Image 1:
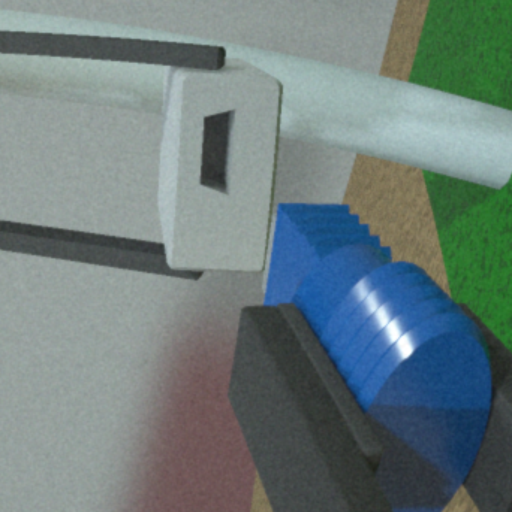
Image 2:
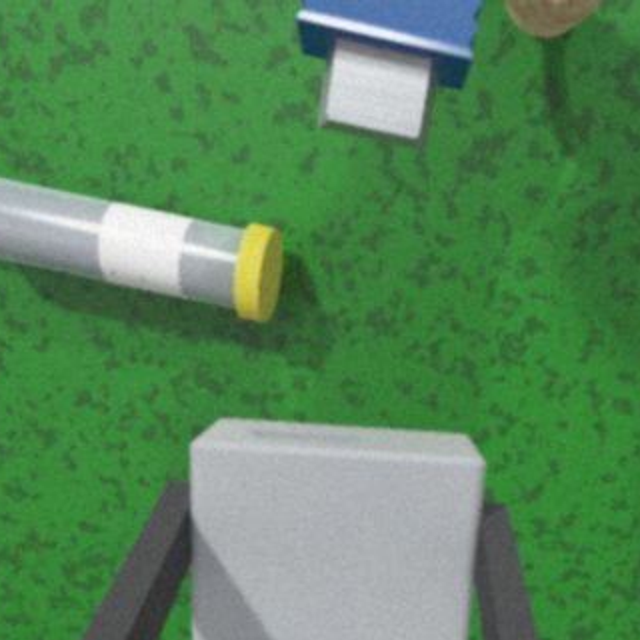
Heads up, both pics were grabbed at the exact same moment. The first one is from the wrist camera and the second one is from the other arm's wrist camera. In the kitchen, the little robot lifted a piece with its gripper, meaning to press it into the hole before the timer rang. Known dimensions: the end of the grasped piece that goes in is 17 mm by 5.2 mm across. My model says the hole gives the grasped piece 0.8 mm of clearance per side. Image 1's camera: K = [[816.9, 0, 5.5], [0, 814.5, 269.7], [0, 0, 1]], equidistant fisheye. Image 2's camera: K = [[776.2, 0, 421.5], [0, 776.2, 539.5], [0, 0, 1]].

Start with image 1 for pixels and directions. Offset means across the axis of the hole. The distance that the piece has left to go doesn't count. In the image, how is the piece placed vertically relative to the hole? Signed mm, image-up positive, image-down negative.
-7.5 mm

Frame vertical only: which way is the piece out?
Toward the bottom

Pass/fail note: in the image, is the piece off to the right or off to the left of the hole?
Off to the right

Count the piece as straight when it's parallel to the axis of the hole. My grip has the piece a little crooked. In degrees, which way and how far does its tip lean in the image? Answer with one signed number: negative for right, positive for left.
8°

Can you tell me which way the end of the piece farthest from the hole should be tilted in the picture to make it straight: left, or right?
Left

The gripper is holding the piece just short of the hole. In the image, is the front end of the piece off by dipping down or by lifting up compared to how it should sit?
up

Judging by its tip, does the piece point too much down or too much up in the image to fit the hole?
up
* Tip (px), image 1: (281, 250)
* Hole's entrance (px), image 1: (217, 151)
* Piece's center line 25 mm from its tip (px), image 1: (333, 325)
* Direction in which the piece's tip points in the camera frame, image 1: [0.00, -0.43, 0.90]
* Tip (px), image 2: (372, 134)
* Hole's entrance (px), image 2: (308, 436)
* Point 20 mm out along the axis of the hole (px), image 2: (312, 305)
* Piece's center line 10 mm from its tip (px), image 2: (383, 63)
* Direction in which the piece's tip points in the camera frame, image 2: [-0.18, 0.97, 0.15]
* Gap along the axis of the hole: 45.1 mm
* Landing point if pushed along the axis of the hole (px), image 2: (356, 433)
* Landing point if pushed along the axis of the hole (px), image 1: (243, 187)

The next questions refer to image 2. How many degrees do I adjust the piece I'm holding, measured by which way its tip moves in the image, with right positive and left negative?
7°

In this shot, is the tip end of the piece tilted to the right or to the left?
It's tilted to the left.
